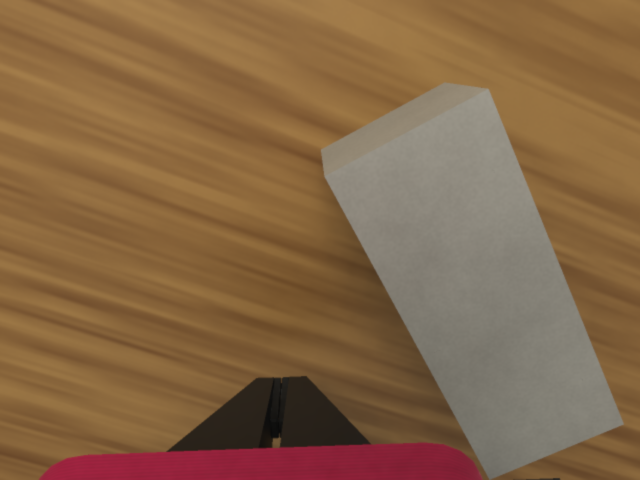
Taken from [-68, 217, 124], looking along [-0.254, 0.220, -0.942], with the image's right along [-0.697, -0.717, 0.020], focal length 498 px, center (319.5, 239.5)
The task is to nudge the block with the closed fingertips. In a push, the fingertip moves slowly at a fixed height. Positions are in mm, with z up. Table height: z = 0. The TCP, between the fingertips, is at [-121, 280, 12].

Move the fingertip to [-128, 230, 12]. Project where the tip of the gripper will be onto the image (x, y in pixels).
[443, 285]

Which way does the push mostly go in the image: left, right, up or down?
right

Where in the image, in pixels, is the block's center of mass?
[467, 282]

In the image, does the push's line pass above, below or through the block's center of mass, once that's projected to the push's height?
Through it

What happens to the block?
It slides along with almost no turn.
